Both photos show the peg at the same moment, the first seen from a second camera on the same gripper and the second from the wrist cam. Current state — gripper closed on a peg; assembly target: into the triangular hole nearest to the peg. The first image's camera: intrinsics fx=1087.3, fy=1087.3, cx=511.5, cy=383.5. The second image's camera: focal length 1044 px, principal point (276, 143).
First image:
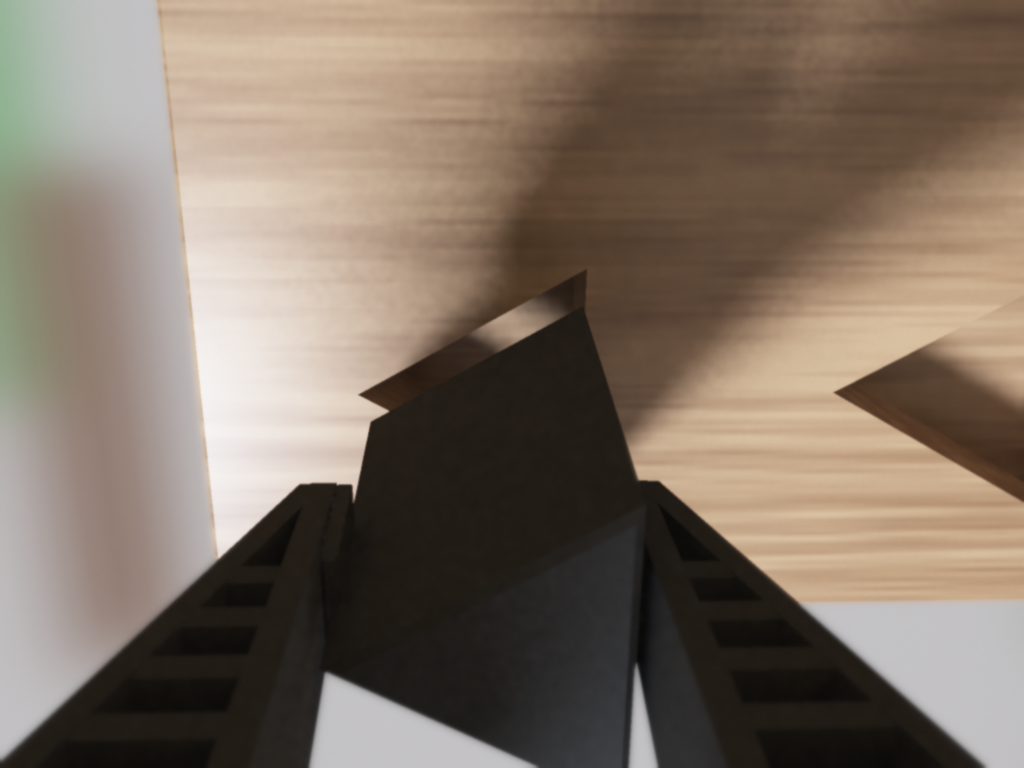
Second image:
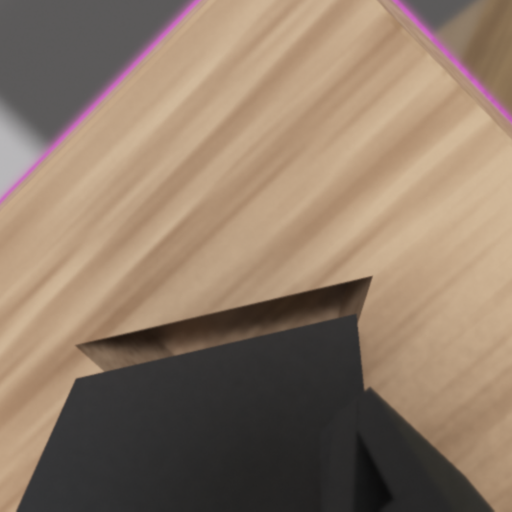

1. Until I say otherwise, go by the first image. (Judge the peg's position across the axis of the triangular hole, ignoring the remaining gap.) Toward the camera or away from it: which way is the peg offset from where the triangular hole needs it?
Away

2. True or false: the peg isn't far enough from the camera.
False

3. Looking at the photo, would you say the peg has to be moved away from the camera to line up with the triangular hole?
No
